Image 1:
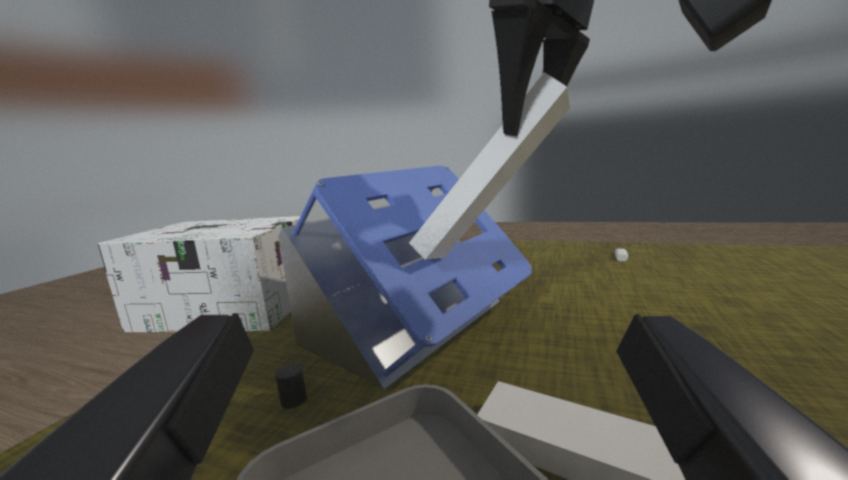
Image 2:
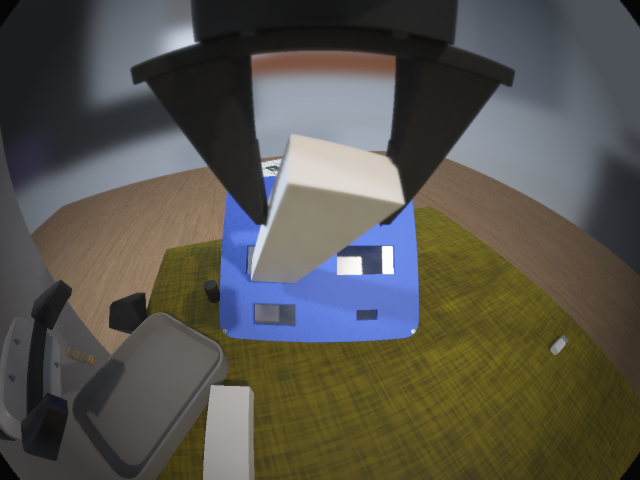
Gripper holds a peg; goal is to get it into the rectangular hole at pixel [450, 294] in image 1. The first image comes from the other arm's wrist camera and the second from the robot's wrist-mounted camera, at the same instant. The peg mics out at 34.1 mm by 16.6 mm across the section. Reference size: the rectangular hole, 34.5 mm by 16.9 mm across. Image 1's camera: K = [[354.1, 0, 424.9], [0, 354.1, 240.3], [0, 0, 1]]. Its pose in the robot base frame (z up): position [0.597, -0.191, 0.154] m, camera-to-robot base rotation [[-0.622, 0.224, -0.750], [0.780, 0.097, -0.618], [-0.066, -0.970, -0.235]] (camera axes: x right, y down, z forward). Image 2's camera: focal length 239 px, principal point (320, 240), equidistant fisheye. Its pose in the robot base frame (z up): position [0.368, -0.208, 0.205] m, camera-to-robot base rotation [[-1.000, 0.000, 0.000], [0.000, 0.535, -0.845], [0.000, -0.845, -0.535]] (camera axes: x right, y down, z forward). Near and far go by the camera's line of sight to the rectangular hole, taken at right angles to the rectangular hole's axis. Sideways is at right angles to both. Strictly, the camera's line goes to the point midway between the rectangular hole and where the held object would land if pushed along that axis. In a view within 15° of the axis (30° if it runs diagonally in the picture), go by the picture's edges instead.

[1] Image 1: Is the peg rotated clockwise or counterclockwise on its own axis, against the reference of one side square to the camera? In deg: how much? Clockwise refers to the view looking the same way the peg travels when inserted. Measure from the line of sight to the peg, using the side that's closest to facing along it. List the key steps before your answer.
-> Across its tip, its midline runs from (420, 243) to (435, 258)
Square to the camera, that would run from (418, 243) to (436, 257)
So it's rolled about 18° clockwise
Answer: Clockwise, 18°
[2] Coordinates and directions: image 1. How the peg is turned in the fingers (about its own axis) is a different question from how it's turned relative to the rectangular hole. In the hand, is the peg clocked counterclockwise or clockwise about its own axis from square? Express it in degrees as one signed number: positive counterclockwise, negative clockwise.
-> 2
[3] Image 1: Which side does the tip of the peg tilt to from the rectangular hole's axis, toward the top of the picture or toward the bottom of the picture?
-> Down
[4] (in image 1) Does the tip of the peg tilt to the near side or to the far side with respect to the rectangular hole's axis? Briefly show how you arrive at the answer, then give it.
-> If it were straight, the peg would be seen about 51° from end-on
It's seen about 73° from end-on
Its tail end leans 73 - 51 = 22° to the far side, so its tip points to the near side
Answer: Near side
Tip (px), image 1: (427, 250)
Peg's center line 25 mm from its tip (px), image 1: (448, 224)
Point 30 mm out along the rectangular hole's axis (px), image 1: (476, 271)
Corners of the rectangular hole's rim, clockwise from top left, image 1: (428, 293), (456, 277), (470, 295), (443, 313)
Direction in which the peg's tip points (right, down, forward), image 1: [-0.60, 0.75, 0.28]
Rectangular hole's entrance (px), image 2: (273, 315)
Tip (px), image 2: (273, 271)
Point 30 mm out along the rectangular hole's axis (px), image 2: (265, 320)
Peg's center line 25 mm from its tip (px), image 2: (278, 263)
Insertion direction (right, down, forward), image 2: [0.00, 0.19, 0.98]
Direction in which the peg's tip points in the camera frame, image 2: [-0.33, 0.33, 0.88]
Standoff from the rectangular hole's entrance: 7.1 mm
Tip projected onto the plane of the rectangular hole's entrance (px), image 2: (274, 272)
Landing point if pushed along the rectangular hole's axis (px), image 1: (422, 256)
